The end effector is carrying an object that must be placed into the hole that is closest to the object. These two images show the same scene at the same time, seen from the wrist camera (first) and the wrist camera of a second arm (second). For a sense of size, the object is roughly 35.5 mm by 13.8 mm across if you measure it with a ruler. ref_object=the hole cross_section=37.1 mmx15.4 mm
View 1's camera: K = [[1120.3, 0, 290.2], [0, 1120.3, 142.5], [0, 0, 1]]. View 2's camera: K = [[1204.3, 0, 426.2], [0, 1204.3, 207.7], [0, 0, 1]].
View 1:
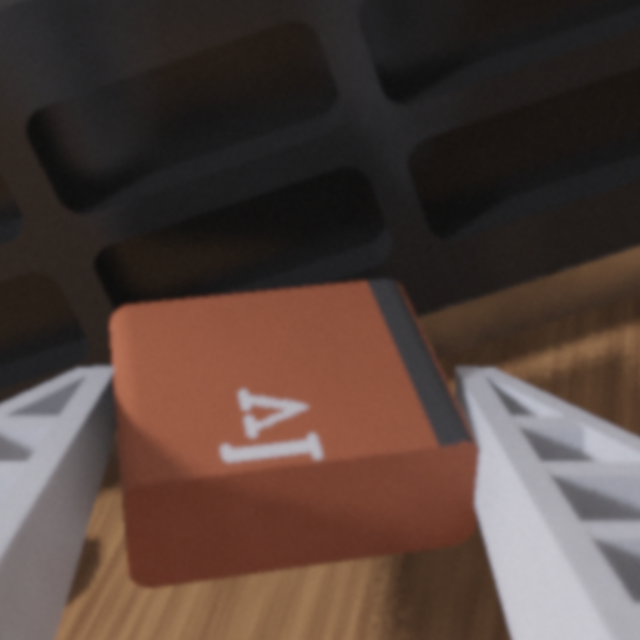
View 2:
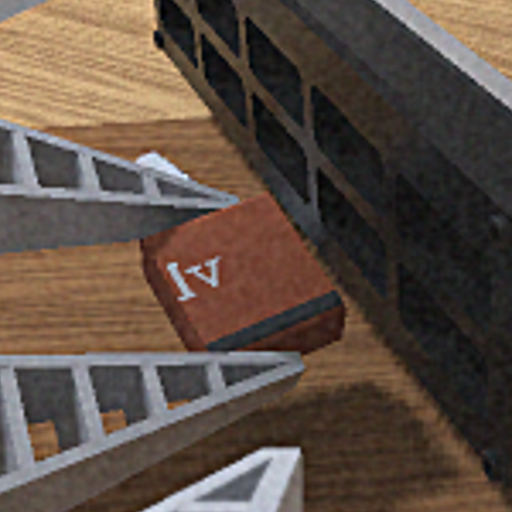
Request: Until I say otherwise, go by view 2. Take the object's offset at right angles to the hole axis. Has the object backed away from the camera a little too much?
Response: Yes
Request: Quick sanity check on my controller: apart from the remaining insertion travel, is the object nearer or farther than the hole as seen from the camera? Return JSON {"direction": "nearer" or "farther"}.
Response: {"direction": "farther"}
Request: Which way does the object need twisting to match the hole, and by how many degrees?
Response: Counterclockwise, 19°
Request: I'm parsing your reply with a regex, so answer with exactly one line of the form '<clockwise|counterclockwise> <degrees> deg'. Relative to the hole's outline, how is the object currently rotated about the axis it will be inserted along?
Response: clockwise 19 deg
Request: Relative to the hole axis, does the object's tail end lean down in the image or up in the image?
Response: Down
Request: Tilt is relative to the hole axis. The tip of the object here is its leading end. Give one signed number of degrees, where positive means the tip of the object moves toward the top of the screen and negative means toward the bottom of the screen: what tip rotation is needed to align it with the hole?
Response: -6
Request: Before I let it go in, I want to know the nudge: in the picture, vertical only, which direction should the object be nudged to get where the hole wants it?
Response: Up
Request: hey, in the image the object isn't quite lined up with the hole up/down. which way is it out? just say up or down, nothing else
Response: down
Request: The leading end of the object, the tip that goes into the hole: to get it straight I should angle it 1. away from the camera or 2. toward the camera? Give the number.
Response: 2
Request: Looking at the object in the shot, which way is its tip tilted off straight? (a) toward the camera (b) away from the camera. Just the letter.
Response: b
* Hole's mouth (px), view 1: [243, 256]
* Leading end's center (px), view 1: [260, 338]
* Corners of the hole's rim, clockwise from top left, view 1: [85, 253], [362, 159], [398, 259], [132, 346]
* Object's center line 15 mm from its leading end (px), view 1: [281, 420]
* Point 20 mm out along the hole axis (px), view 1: [248, 349]
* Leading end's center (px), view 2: [303, 264]
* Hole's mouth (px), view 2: [350, 231]
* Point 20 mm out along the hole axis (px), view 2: [263, 255]
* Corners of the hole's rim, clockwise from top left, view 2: [315, 162], [386, 243], [387, 305], [318, 220]
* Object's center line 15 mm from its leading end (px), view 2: [240, 290]
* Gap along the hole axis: 11 mm
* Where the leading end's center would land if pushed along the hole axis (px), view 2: [351, 251]
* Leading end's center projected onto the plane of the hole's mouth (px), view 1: [257, 288]
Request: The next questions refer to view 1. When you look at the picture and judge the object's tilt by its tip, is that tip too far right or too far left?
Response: The tip is too far left.
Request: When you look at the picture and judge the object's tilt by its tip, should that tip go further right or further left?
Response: The tip should go further right.
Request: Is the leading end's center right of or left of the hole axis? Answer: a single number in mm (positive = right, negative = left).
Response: 2
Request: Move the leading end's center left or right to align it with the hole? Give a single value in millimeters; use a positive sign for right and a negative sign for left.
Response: -2
